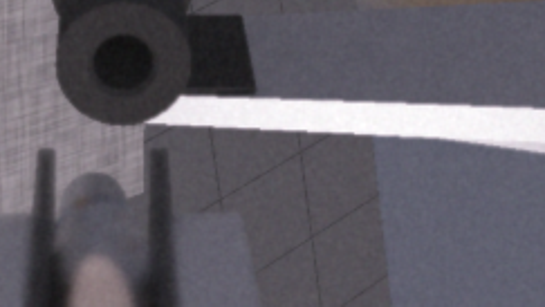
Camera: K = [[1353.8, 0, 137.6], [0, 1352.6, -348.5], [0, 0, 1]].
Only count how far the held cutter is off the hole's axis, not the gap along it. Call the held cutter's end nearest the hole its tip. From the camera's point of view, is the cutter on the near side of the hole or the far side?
The far side.
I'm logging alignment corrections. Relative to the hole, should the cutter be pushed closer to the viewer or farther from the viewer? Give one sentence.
It should be pushed closer to the viewer.
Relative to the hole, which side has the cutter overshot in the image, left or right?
Left
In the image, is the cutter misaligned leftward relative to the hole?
Yes
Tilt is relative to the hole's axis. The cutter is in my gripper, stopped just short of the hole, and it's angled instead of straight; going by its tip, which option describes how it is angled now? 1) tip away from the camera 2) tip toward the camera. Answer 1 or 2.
1
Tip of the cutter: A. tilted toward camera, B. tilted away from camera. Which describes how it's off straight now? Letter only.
B
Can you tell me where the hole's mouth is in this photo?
(123, 65)
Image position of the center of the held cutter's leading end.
(93, 207)
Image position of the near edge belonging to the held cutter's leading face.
(93, 178)
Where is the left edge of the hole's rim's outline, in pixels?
(92, 65)
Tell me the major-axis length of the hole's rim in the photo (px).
61 px
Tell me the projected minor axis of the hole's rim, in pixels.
55 px
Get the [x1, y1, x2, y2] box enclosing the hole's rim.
[93, 37, 153, 92]
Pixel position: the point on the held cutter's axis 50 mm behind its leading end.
(98, 265)
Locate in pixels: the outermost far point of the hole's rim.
(123, 92)
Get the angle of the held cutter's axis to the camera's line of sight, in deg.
4°
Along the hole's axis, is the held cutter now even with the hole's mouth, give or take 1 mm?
no
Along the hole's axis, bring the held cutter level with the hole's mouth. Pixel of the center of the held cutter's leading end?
(96, 77)
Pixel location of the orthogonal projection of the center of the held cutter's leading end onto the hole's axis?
(125, 192)
